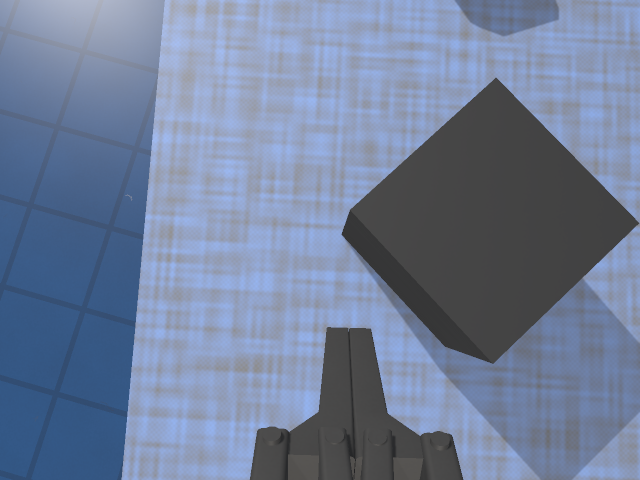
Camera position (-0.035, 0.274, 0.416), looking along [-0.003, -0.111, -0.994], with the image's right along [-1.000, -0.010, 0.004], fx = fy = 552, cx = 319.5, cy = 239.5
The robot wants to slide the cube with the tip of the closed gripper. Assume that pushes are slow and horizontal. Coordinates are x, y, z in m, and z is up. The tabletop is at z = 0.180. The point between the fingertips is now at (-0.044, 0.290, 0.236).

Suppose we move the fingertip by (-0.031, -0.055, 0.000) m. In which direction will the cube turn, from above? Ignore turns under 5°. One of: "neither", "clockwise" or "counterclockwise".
clockwise
